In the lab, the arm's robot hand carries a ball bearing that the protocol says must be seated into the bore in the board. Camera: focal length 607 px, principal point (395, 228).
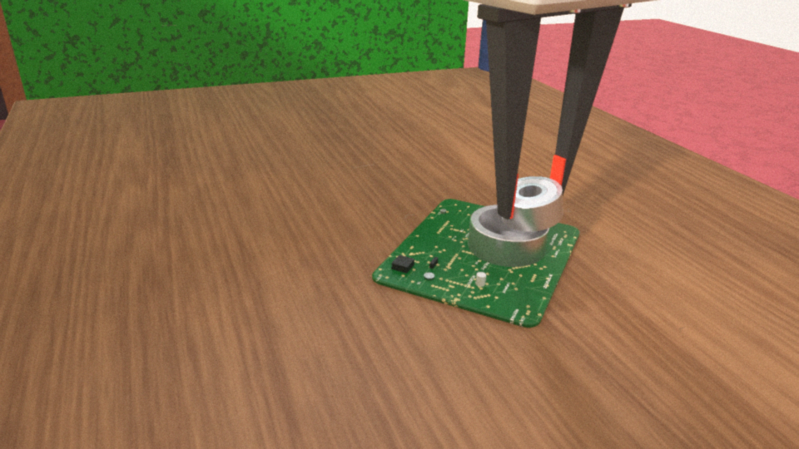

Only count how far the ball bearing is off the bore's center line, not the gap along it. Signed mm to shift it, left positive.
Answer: 11.7 mm

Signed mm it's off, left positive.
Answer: -11.7 mm

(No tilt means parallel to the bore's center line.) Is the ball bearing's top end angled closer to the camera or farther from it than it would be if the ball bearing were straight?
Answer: It's angled closer to the camera.

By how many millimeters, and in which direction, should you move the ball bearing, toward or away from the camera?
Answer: 4.3 mm toward the camera

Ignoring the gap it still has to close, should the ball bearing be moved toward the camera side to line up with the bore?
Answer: Yes

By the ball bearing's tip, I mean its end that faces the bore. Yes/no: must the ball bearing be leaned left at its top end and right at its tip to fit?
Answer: no

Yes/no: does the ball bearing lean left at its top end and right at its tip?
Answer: yes

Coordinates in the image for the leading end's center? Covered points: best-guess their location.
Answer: (532, 214)

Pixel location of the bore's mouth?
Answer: (509, 221)

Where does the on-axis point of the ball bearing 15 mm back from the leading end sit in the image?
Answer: (530, 191)

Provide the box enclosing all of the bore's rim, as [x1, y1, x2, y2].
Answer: [478, 208, 540, 236]

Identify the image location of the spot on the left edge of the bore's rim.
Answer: (479, 217)

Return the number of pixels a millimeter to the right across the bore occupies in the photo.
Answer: 1.8

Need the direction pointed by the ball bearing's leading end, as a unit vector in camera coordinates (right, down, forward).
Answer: [0.19, 0.83, 0.52]

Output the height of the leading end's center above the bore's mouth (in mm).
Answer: 3.9 mm

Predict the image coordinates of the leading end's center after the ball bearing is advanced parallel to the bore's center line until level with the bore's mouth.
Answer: (531, 221)
